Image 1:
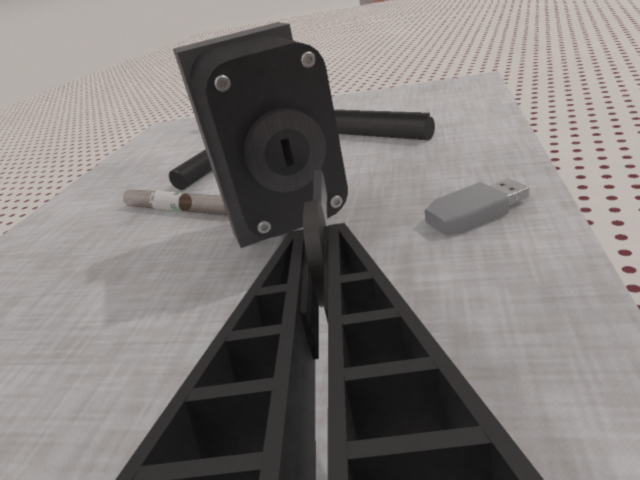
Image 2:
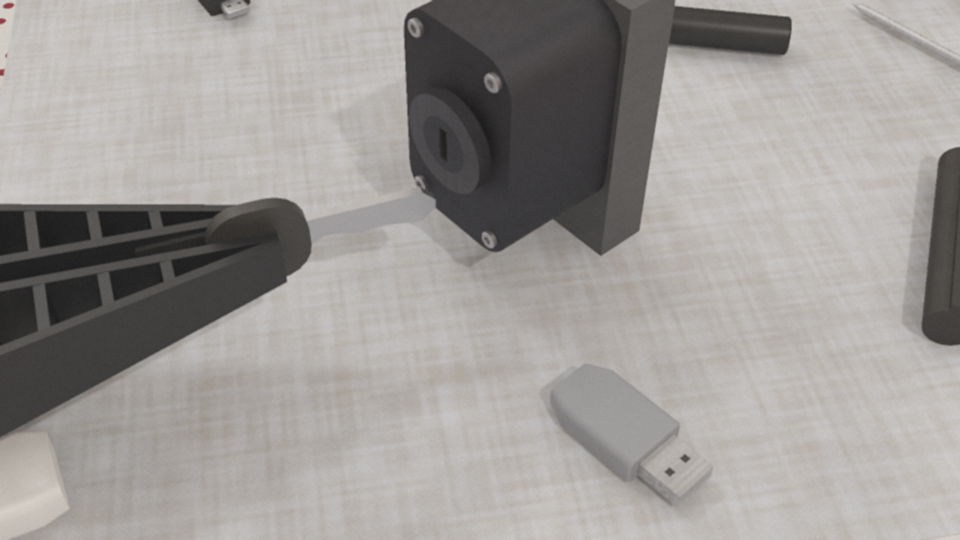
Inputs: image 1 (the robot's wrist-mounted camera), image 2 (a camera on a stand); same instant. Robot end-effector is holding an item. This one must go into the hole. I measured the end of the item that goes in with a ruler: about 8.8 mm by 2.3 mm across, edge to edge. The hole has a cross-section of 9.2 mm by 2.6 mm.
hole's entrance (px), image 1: (287, 152)
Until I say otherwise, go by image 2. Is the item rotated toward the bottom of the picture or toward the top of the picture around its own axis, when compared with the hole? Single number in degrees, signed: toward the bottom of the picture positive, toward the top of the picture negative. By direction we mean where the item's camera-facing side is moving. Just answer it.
0.1
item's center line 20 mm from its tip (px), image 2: (351, 220)
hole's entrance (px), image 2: (443, 144)
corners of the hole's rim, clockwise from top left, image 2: (439, 126), (446, 132), (447, 162), (440, 156)
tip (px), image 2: (434, 200)
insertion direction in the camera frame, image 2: [0.76, -0.47, 0.46]
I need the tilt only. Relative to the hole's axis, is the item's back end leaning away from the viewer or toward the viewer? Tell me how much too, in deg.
15.1° away
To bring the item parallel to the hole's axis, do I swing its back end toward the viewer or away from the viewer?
toward
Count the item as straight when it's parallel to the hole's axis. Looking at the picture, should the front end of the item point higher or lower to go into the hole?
higher
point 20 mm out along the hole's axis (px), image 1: (309, 172)
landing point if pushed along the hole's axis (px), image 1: (311, 171)
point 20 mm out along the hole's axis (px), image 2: (375, 181)
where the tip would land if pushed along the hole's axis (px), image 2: (460, 185)
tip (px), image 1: (320, 179)
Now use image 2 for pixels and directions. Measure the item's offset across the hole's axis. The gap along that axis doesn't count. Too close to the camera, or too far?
Too far.
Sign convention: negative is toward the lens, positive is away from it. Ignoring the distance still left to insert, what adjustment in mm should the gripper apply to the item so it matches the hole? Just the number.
-2
